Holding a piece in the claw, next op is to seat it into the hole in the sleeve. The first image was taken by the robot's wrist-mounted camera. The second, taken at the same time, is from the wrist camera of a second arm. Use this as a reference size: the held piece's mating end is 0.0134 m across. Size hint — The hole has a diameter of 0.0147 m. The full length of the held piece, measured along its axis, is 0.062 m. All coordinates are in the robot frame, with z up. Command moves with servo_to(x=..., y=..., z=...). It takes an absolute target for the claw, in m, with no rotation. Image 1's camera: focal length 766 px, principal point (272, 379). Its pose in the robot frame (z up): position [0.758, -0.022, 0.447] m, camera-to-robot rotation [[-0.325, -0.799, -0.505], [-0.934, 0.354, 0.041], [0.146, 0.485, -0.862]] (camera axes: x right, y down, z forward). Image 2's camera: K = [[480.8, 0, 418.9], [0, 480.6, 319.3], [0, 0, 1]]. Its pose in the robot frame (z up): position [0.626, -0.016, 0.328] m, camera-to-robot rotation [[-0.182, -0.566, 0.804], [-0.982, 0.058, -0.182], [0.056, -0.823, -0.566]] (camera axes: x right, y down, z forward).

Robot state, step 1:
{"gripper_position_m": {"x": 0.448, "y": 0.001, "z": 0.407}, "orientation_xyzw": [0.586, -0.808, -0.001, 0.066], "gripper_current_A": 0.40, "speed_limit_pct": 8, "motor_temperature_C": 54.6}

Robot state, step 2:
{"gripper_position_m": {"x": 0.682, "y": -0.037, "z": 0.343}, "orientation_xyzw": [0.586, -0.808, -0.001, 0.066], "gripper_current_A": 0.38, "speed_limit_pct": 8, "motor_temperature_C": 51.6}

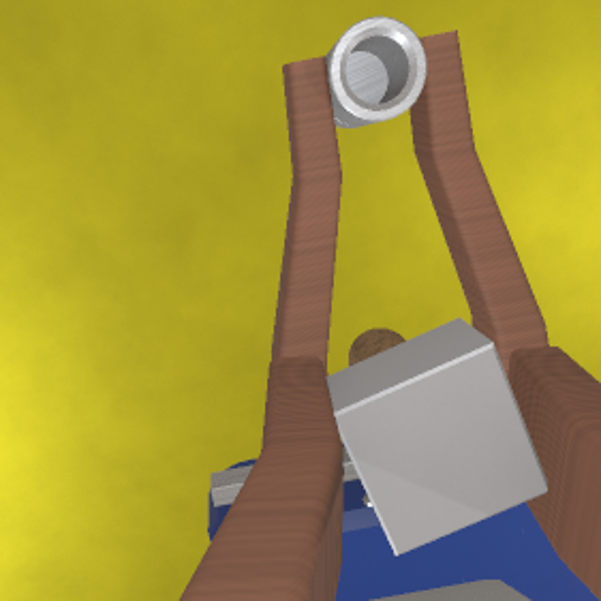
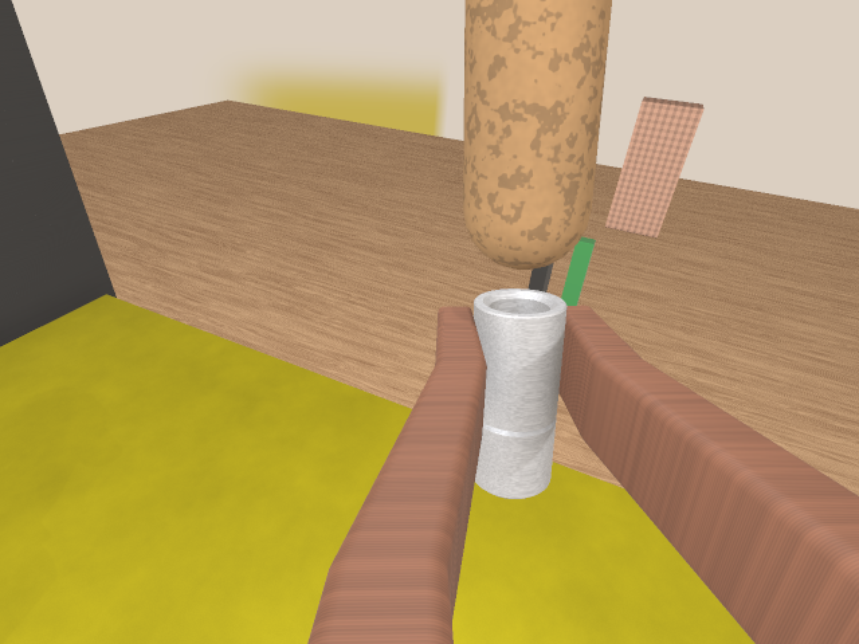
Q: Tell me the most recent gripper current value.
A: 0.38 A
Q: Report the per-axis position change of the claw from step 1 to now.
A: {"x": 0.234, "y": -0.038, "z": -0.064}
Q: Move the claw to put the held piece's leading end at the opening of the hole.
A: servo_to(x=0.730, y=-0.061, z=0.307)
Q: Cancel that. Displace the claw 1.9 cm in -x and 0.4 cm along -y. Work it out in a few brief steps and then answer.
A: Now at {"x": 0.682, "y": -0.037, "z": 0.343}
Move by {"x": -0.019, "y": -0.004, "z": 0.000}
x: 0.682 - 0.019 = 0.663
y: -0.037 - 0.004 = -0.041
z: 0.343 + 0.000 = 0.343
=> servo_to(x=0.663, y=-0.041, z=0.343)
